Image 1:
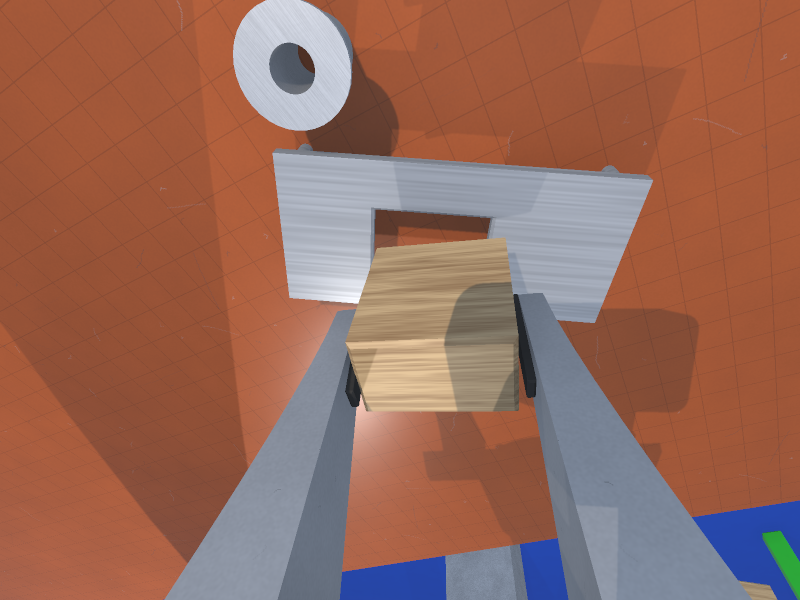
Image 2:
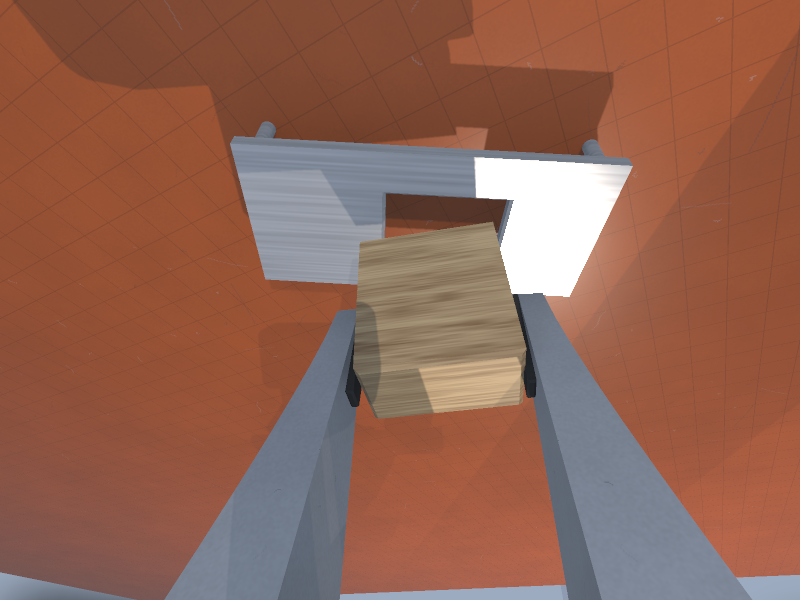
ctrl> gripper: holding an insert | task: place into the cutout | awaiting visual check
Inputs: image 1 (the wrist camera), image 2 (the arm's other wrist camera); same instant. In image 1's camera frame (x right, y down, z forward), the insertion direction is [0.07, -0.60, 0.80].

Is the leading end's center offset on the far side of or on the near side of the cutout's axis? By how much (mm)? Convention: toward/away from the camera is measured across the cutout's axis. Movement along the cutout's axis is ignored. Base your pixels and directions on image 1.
1.0 mm to the far side
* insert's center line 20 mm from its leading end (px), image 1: (440, 312)
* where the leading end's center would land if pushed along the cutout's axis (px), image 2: (429, 227)
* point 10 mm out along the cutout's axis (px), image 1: (429, 262)
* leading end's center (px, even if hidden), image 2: (429, 259)
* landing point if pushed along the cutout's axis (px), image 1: (442, 249)
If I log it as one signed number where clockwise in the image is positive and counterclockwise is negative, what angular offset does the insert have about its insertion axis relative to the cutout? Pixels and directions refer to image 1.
-12.3°
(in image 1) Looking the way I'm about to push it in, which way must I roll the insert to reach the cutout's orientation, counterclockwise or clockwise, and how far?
Clockwise, 12.3°.
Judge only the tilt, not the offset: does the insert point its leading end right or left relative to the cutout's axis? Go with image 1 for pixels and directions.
right
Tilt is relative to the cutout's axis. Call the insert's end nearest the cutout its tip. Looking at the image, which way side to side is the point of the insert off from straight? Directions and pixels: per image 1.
Right
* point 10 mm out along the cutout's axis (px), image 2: (444, 249)
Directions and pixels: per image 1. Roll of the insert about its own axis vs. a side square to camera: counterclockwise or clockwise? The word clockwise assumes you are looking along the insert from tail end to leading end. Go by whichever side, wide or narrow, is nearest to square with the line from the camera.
counterclockwise
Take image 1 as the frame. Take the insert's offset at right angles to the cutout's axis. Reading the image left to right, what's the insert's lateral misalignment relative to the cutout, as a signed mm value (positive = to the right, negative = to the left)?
+4.6 mm
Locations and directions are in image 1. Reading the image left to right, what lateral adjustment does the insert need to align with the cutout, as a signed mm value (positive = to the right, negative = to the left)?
-4.6 mm
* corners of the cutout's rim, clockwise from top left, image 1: (374, 210), (492, 219), (480, 281), (372, 272)
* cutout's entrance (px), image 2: (443, 229)
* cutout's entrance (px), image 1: (429, 247)
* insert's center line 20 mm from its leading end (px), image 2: (434, 307)
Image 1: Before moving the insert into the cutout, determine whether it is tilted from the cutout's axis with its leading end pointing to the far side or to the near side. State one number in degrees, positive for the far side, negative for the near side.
0.0
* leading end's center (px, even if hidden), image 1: (443, 274)
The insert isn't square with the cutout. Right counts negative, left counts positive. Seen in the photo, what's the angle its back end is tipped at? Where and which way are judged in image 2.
-3.5°
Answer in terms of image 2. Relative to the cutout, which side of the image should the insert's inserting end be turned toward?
Right
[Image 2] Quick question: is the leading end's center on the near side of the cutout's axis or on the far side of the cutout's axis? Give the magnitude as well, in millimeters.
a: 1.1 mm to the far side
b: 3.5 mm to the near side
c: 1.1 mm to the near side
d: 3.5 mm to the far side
c
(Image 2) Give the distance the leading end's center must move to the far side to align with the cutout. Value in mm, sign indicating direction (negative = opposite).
1.1
